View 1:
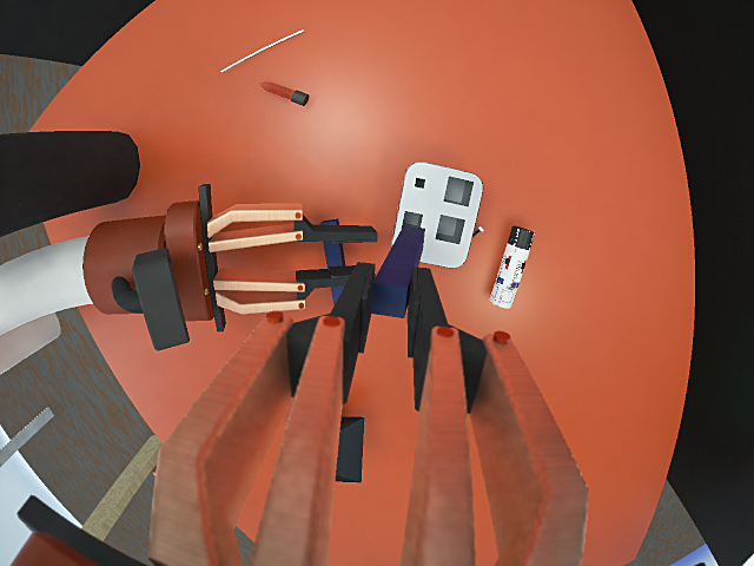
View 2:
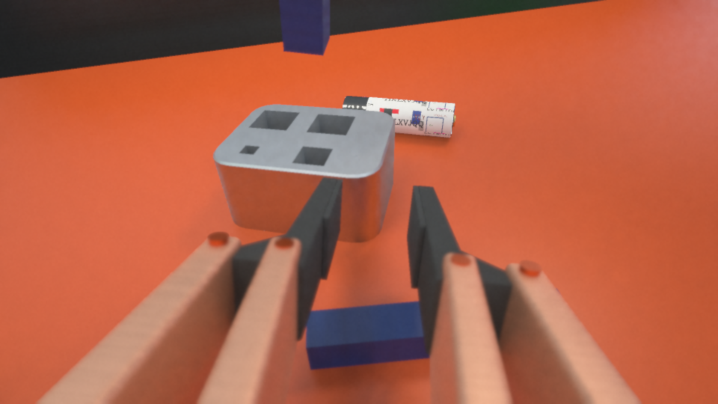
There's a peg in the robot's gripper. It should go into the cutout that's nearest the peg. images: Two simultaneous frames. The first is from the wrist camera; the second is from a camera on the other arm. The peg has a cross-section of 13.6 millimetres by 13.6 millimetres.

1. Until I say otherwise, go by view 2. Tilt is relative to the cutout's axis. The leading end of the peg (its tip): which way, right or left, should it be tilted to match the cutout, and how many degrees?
Right, 4°
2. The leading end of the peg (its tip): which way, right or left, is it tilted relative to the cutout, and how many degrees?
Left, 4°
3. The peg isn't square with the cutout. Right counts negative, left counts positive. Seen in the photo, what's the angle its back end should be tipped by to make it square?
4°
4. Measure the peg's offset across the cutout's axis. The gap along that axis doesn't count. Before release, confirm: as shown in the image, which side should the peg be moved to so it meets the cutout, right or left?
Left
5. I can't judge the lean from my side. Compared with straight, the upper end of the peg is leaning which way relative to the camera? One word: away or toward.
toward
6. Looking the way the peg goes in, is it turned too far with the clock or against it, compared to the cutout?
Against it
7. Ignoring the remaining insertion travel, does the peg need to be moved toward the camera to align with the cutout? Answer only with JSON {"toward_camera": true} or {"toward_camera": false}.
{"toward_camera": false}
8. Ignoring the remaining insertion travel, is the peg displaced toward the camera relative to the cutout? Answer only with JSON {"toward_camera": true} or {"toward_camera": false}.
{"toward_camera": true}
